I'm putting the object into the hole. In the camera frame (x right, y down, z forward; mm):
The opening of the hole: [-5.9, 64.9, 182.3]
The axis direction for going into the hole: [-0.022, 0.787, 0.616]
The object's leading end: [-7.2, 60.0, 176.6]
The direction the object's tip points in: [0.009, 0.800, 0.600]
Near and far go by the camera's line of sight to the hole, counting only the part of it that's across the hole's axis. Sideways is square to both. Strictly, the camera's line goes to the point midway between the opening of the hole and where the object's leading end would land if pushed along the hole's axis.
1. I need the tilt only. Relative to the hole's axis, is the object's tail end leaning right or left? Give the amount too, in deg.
1.7° left

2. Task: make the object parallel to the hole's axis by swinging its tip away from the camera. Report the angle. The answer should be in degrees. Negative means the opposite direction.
1.2

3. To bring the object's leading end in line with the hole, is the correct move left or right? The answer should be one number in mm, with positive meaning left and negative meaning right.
-1.5

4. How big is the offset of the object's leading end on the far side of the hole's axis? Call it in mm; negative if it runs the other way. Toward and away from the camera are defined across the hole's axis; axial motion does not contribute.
-1.4
